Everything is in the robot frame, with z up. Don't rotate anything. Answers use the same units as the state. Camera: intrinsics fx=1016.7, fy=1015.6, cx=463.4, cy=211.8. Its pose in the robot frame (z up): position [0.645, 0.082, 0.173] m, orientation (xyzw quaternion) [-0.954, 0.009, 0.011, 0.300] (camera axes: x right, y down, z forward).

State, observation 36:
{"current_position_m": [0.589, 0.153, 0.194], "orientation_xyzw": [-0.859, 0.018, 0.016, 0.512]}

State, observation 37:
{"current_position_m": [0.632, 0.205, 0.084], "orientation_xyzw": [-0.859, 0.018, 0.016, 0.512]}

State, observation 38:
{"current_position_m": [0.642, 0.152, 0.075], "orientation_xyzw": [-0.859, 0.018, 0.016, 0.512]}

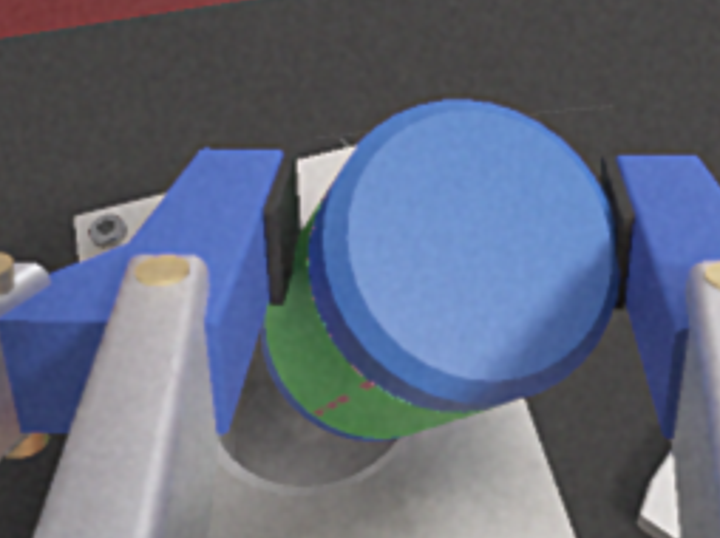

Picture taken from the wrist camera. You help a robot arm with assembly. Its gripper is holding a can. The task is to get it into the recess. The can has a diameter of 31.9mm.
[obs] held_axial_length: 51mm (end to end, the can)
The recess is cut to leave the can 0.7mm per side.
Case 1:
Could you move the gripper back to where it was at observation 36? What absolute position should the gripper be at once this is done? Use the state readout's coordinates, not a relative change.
[0.589, 0.153, 0.194]

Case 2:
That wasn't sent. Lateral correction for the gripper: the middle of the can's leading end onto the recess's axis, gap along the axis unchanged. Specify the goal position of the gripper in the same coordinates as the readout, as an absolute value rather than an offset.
[0.631, 0.151, 0.075]
